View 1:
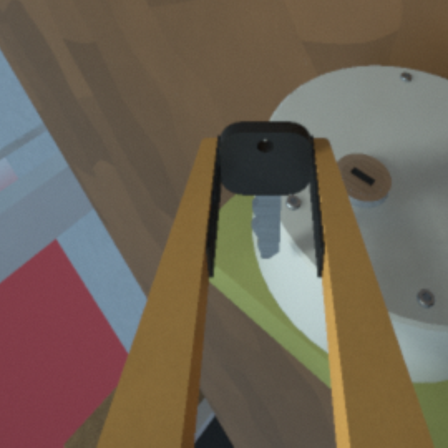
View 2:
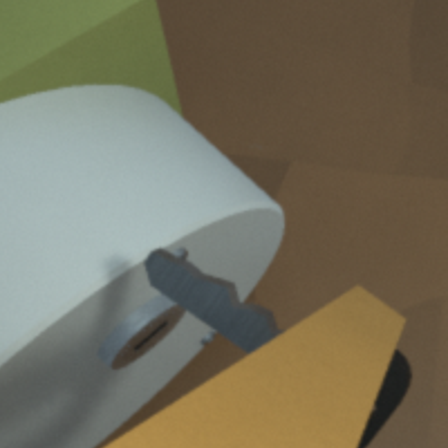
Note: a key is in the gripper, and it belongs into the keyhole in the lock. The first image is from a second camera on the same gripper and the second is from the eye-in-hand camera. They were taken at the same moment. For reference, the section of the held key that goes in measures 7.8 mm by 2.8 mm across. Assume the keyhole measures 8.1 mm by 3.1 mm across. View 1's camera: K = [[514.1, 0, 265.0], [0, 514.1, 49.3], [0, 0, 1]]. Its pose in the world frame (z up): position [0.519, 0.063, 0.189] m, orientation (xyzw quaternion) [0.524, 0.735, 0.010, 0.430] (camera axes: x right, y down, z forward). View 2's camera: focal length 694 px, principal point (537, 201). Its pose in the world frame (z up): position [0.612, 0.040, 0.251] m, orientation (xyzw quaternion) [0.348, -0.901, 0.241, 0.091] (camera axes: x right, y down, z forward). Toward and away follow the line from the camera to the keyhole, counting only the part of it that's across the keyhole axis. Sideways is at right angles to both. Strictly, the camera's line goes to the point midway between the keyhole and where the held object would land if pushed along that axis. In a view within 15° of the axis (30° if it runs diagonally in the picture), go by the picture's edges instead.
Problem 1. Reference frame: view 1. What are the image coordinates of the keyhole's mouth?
(362, 176)
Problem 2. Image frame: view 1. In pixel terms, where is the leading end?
(265, 253)
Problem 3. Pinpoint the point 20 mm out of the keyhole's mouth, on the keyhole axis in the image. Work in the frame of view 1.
(376, 136)
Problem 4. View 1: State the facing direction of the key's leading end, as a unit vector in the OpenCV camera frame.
[0.00, 0.82, 0.57]
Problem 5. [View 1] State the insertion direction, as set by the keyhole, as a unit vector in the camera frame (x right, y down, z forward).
[-0.08, 0.76, 0.64]
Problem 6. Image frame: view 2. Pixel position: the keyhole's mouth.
(150, 335)
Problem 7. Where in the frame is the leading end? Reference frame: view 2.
(152, 254)
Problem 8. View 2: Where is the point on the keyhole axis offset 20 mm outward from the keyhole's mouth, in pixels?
(219, 398)
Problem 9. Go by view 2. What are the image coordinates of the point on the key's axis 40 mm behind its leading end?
(348, 391)
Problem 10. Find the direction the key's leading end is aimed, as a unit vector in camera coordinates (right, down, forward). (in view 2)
[-0.80, -0.60, -0.08]
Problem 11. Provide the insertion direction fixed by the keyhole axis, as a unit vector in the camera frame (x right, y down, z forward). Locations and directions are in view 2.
[-0.74, -0.67, 0.00]
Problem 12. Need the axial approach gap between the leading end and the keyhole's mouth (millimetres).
0 mm
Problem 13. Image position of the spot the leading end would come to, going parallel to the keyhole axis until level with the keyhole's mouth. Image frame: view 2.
(150, 253)
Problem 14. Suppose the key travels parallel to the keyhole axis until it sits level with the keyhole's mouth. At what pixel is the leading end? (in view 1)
(265, 254)
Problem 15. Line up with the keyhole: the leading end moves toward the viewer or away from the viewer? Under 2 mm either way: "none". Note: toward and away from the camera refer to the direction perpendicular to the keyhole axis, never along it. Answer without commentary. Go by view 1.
Away
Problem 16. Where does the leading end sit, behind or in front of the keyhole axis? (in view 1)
In front
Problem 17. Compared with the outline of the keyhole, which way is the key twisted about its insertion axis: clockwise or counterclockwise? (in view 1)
It's twisted counterclockwise.
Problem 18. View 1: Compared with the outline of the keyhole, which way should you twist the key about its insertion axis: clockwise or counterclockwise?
Twist it clockwise.
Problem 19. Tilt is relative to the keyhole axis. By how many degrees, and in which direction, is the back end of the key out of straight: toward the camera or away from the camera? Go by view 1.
4°, away from the camera
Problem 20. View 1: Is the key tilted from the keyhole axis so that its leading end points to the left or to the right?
Right
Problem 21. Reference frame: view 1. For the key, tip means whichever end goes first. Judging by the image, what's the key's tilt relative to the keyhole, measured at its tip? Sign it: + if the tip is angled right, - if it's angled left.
6°
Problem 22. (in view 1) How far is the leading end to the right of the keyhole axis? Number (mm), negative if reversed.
-22
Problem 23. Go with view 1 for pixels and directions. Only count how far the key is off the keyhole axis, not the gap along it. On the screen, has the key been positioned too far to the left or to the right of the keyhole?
It has been positioned too far to the left.
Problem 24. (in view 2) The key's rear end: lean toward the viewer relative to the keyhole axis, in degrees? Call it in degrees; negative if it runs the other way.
-2
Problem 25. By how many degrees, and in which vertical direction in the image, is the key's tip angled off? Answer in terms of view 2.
7° down
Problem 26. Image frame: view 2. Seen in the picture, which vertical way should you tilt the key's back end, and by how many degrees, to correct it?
Down, 7°
